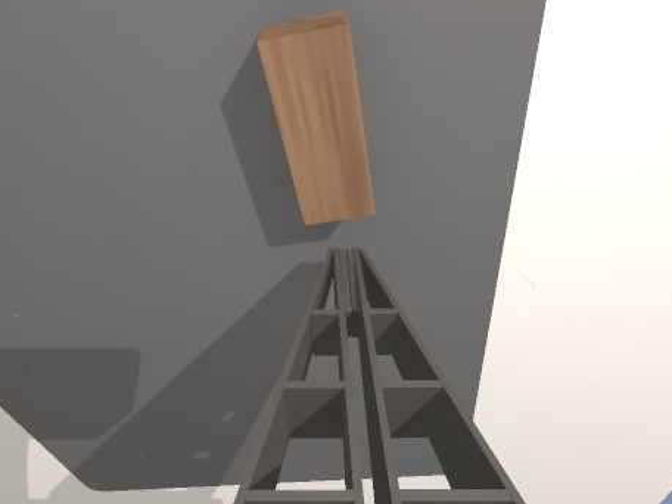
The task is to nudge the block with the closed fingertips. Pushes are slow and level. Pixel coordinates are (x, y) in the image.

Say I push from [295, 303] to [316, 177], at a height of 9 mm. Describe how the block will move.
It slides along with almost no turn.
